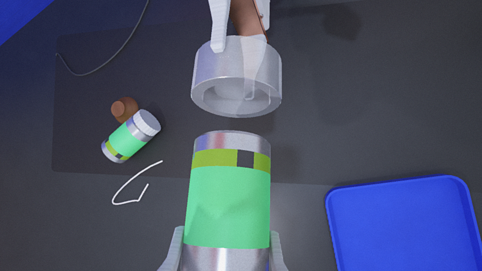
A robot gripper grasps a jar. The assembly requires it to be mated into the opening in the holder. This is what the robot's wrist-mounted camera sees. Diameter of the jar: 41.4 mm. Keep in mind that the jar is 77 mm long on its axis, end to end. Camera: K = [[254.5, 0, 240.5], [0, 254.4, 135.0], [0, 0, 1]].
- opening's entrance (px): (236, 100)
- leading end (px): (232, 141)
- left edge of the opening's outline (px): (201, 98)
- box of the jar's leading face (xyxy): [198, 130, 266, 150]
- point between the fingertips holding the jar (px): (227, 232)
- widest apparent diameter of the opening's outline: 69 px
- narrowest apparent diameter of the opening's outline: 31 px
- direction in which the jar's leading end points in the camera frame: [0.05, -0.95, 0.31]
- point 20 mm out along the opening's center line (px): (234, 130)
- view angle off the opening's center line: 64 degrees
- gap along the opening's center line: 30 mm
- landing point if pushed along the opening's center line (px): (236, 93)
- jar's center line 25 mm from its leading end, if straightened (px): (230, 187)
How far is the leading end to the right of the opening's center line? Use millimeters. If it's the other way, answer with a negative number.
0
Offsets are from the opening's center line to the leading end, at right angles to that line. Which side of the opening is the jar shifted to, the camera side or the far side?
The camera side, 10 mm.
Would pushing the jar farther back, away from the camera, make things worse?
No
